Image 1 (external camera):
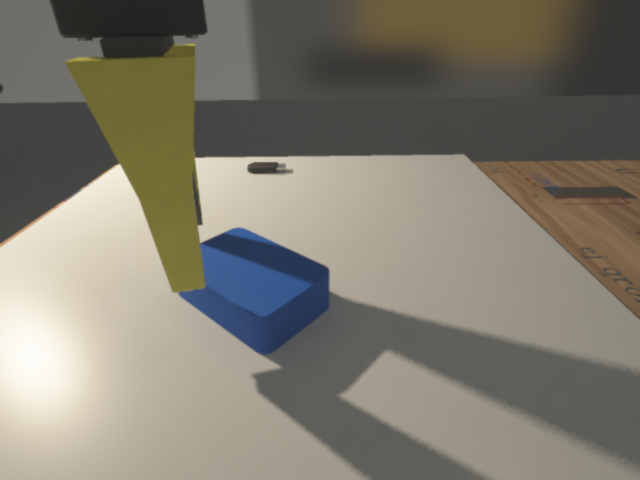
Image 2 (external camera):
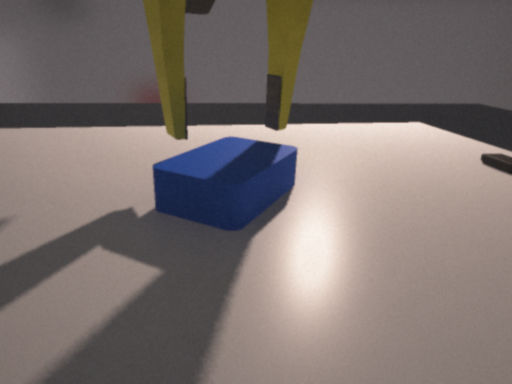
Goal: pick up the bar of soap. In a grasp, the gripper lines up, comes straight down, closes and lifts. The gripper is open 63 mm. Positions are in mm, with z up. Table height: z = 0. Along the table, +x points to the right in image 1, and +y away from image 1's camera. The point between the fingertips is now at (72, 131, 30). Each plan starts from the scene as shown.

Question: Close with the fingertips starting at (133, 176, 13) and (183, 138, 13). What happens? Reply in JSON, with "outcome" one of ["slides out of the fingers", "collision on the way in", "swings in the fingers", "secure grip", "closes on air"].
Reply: {"outcome": "closes on air"}

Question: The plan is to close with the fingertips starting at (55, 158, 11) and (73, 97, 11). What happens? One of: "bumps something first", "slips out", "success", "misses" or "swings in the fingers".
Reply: slips out

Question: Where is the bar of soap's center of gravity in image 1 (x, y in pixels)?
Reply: (249, 281)

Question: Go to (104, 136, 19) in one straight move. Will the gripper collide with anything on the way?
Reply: Yes

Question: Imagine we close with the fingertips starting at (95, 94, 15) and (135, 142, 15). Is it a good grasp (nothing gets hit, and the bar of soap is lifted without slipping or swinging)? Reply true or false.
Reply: true

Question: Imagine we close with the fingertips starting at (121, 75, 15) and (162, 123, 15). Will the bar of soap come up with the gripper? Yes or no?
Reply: No

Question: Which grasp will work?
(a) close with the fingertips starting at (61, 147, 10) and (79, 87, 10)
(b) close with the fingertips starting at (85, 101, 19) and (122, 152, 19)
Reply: (b)

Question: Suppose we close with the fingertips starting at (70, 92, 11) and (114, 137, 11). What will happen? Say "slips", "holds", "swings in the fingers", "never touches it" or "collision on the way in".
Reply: collision on the way in

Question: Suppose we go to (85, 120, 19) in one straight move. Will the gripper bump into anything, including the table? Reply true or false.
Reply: true

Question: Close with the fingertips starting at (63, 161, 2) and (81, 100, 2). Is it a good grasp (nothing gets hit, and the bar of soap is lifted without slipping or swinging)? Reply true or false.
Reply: false

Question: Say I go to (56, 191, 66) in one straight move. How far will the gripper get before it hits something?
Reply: All the way

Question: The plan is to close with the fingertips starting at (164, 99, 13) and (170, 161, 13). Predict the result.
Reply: The fingers miss it, and close on air.

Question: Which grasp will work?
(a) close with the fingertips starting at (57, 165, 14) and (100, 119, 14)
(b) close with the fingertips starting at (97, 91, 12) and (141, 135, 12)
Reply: (b)

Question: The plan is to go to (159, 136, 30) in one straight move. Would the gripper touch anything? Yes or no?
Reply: No

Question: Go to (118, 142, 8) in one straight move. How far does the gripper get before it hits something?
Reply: About 15 mm
